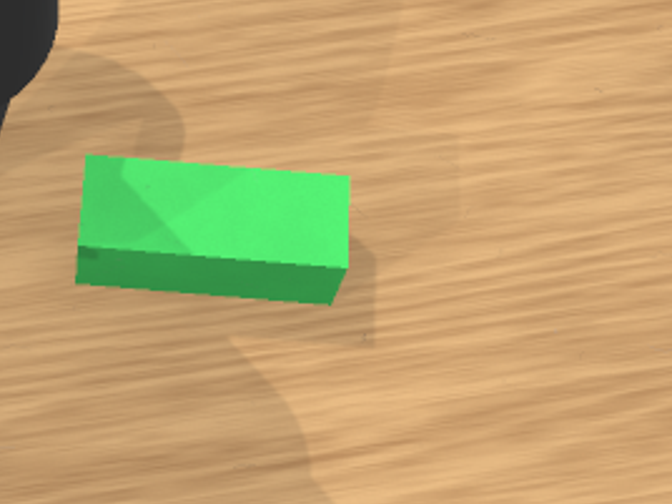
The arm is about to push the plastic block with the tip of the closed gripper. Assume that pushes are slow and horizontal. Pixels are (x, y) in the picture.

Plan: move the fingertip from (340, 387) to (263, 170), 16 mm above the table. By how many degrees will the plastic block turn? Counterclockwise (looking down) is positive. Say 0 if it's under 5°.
51
